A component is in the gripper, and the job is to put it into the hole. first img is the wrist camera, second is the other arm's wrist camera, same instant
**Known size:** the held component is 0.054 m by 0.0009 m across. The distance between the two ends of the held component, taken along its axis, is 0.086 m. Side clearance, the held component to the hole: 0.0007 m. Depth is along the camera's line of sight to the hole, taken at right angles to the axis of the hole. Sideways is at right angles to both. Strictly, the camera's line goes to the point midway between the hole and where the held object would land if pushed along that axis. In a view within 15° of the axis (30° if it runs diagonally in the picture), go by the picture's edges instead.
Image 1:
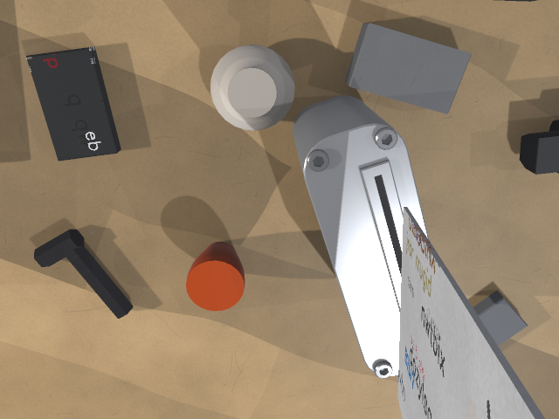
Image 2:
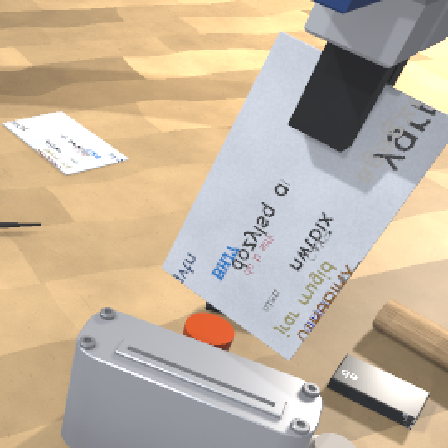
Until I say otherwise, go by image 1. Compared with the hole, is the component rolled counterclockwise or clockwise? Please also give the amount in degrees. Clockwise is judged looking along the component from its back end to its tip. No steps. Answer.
Clockwise, 16 degrees
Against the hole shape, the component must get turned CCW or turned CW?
CCW
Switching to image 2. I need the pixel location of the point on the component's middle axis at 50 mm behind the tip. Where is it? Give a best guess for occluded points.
(297, 188)
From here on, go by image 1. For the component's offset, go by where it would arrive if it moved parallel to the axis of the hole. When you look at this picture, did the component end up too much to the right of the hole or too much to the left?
left
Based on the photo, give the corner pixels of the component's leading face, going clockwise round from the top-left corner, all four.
(403, 211), (406, 211), (401, 392), (397, 392)
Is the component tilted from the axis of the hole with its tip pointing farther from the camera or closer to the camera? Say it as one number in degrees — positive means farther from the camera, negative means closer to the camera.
11
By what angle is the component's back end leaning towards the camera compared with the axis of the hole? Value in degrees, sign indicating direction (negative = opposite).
11
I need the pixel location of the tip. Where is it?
(402, 306)
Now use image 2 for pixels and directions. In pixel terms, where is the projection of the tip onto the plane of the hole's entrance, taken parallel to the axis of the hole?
(204, 365)
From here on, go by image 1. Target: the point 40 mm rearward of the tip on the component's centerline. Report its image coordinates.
(433, 401)
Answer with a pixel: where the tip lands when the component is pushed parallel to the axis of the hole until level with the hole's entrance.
(380, 260)
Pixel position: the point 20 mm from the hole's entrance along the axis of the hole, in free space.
(418, 289)
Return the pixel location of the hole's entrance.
(399, 255)
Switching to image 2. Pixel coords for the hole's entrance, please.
(198, 375)
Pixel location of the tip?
(222, 312)
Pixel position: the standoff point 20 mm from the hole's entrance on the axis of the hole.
(212, 333)
